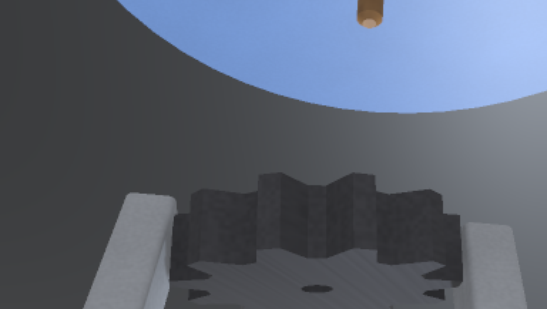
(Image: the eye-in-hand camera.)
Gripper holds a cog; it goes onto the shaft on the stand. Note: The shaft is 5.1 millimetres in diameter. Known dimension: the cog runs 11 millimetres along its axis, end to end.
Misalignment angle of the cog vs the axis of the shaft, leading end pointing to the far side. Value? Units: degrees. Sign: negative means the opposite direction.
-8
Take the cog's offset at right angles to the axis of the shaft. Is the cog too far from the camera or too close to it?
Too far from the camera, by 1 mm.
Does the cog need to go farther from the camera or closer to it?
Closer to the camera, by 1 mm.
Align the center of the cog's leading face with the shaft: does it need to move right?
yes
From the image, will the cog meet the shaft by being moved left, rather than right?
No
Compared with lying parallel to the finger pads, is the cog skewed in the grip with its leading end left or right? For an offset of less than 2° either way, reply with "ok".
left
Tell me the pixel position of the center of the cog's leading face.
(317, 224)
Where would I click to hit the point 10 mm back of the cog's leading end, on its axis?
(317, 281)
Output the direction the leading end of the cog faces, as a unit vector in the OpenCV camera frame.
[-0.01, -0.95, 0.33]
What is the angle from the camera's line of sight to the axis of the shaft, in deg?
49
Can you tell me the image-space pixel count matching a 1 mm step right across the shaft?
5.2
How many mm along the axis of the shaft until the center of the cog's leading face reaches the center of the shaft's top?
44 mm
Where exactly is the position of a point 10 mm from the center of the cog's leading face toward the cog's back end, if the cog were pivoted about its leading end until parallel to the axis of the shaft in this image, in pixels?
(312, 279)
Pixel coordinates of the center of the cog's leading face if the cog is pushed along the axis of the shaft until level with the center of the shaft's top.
(335, 23)
